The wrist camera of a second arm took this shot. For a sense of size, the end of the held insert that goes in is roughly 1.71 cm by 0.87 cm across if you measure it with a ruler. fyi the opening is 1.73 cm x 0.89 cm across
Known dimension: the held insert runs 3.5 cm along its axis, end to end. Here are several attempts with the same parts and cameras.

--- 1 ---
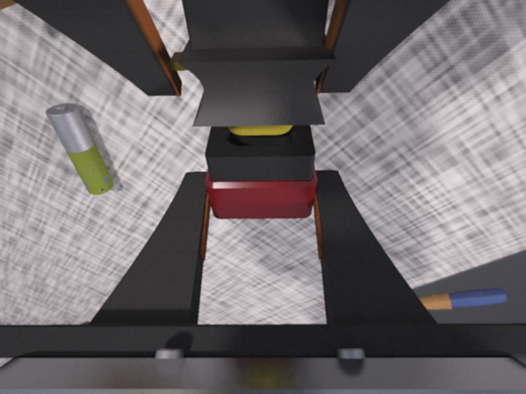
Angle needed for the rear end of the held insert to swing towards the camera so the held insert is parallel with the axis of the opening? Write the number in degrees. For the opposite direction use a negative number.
0
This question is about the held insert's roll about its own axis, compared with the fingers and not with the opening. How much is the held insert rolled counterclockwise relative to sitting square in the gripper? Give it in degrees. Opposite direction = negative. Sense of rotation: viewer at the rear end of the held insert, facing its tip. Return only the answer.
0
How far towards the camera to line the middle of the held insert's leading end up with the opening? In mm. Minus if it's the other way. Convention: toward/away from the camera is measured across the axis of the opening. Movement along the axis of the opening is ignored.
0.0
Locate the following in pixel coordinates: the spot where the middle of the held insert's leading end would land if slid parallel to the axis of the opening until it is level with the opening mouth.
(260, 133)
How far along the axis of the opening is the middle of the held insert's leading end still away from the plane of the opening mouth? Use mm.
2.5 mm

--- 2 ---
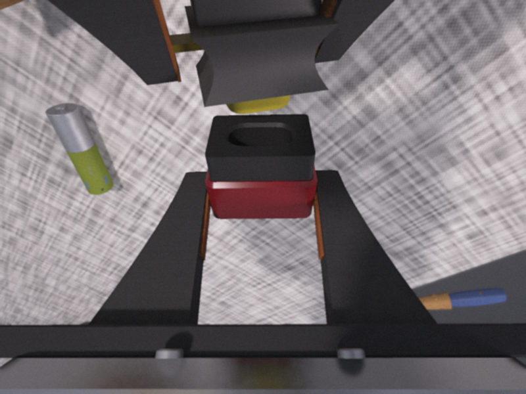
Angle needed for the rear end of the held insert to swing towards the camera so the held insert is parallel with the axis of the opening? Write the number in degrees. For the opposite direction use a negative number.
0
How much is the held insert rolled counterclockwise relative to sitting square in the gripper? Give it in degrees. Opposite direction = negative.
0
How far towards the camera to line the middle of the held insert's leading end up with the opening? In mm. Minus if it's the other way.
6.0
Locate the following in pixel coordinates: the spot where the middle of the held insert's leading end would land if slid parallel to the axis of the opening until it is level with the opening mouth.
(258, 121)
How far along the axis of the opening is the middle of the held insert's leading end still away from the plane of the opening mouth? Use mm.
5.5 mm

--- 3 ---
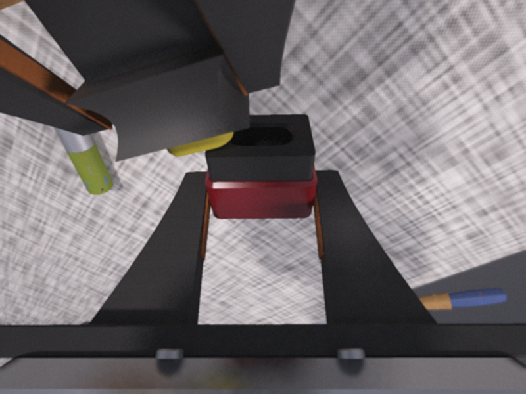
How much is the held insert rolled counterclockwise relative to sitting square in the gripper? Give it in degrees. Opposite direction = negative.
2
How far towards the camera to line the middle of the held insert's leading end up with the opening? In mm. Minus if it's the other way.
-5.3
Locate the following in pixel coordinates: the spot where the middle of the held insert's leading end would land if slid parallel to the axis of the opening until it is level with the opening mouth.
(203, 152)
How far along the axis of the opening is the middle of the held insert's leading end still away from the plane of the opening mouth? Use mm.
3.3 mm
